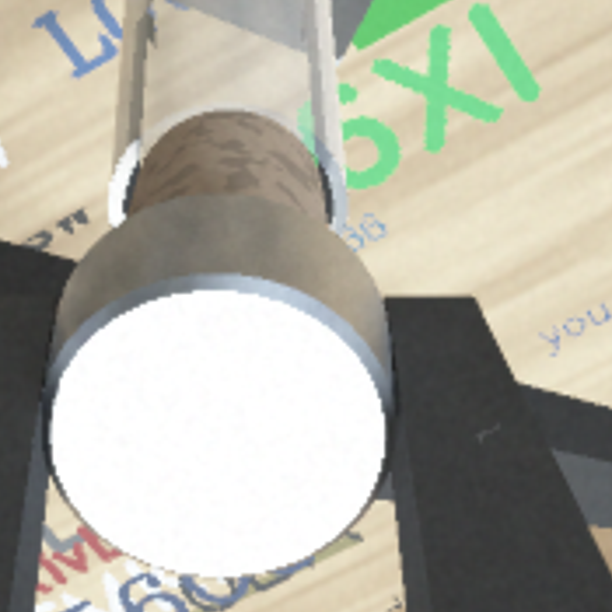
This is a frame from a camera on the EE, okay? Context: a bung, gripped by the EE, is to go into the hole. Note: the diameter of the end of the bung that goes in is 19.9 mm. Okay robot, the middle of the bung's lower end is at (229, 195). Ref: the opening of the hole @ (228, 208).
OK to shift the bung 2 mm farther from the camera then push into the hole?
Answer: No. Tilt the bung's rear end 5 degrees farther from the camera, pivoting on its tip. Then make that move, and slide it straight in.
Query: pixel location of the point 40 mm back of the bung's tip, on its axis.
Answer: (218, 414)
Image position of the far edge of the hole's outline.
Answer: (228, 296)
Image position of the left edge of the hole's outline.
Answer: (123, 209)
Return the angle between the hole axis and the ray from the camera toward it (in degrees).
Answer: 31 degrees
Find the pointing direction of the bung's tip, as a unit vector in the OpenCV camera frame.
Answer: [0.02, -0.49, 0.87]
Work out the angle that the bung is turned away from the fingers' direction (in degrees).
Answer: 2 degrees
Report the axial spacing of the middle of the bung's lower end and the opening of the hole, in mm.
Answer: 1 mm
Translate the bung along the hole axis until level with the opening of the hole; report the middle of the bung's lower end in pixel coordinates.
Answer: (229, 189)
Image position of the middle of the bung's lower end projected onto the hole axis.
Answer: (228, 214)
